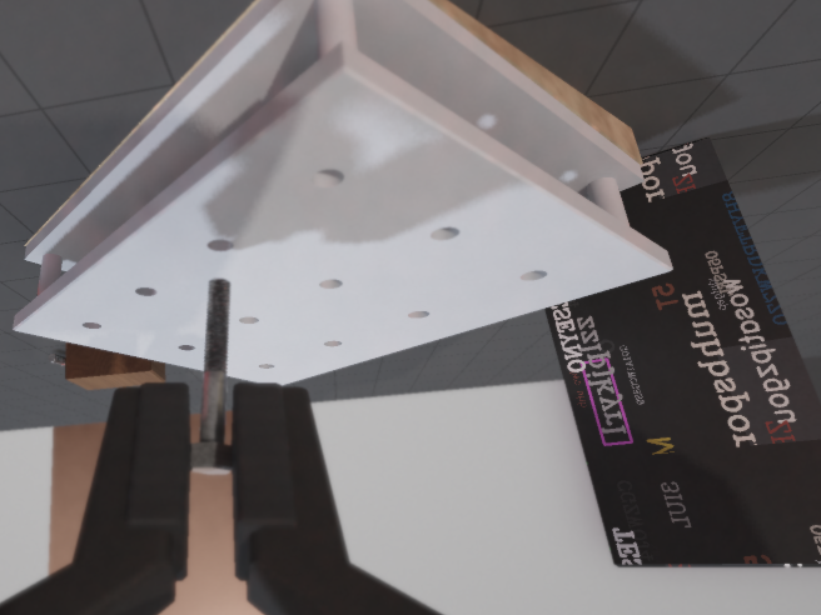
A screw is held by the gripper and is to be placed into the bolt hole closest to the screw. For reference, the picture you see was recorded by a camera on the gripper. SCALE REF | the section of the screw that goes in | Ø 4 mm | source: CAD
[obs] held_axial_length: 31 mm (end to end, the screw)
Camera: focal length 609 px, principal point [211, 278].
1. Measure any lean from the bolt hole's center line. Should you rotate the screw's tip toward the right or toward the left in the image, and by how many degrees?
Toward the left, 1.6°
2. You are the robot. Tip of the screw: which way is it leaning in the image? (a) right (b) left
a
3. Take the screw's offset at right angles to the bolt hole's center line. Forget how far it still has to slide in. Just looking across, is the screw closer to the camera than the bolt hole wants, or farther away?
farther away
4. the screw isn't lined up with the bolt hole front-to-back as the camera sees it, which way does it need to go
forward, toward the camera
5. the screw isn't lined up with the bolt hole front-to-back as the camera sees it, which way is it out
back, away from the camera
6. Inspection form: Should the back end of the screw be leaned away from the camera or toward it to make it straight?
The back end should be leaned 2.0° away from the camera.
